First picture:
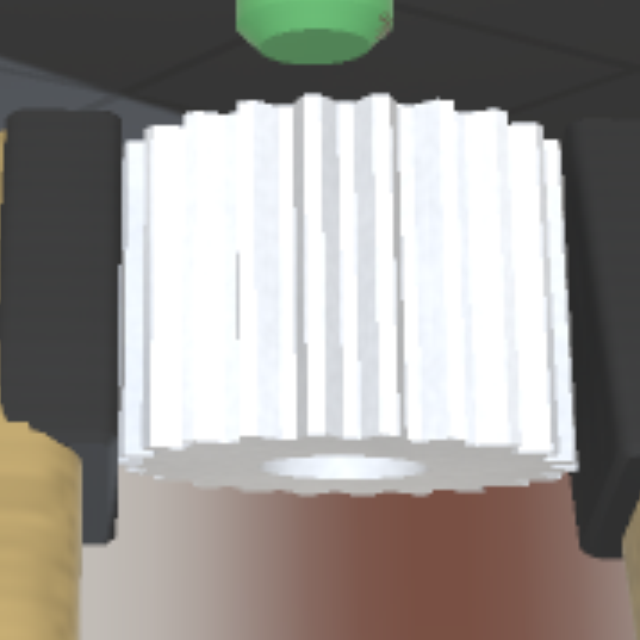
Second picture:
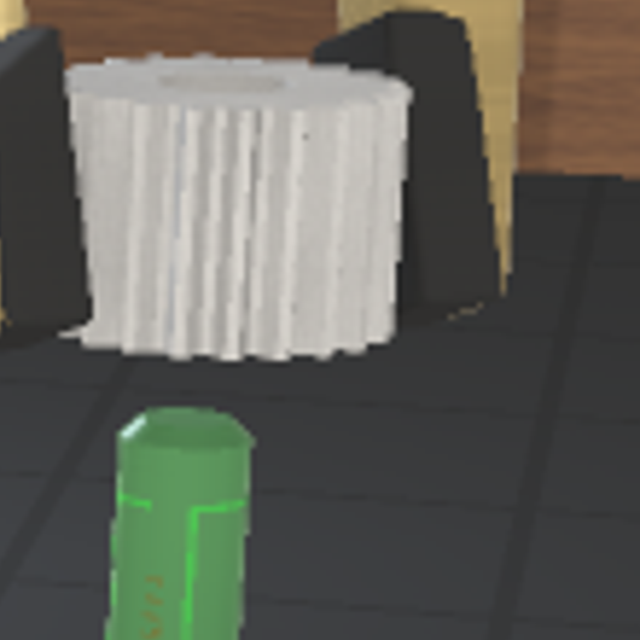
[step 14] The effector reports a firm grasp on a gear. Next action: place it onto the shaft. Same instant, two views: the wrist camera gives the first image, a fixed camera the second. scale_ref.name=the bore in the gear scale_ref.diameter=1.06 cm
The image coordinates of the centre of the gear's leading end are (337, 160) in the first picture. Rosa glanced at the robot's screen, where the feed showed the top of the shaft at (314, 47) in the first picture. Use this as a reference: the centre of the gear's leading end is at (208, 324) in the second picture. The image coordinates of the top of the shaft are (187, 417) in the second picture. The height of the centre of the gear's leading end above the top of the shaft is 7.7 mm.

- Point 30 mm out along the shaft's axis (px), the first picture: (321, 506)
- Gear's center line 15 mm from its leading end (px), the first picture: (341, 389)
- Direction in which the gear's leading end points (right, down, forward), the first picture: [0.03, -0.95, 0.30]
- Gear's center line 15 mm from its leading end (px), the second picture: (220, 142)
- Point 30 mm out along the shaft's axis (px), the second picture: (210, 53)
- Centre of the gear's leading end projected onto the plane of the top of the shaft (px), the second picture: (203, 416)
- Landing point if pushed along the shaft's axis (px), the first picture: (335, 47)

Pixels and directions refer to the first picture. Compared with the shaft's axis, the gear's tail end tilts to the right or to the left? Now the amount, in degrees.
0°

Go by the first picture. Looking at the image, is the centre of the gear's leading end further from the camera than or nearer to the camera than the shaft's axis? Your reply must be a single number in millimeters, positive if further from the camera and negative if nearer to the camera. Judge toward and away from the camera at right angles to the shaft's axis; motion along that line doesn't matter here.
0.2
